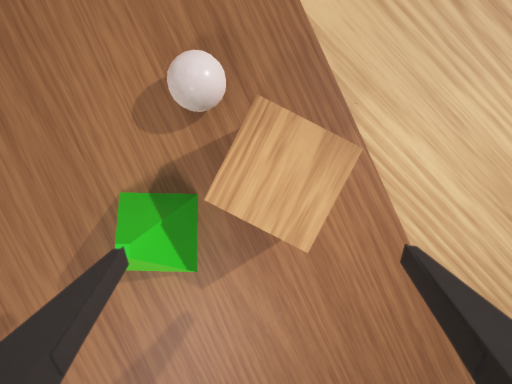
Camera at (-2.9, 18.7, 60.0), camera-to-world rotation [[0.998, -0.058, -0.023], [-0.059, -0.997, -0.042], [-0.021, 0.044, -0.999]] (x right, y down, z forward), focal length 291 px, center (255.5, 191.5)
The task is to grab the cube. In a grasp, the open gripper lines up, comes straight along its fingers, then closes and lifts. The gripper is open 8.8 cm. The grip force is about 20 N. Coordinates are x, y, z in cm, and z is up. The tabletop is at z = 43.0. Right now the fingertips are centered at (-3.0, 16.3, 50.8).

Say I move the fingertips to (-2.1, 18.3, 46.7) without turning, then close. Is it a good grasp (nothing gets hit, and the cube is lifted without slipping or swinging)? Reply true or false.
true

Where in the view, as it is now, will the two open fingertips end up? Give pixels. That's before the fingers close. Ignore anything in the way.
(184, 189) and (376, 186)

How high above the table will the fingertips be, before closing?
3.7 cm
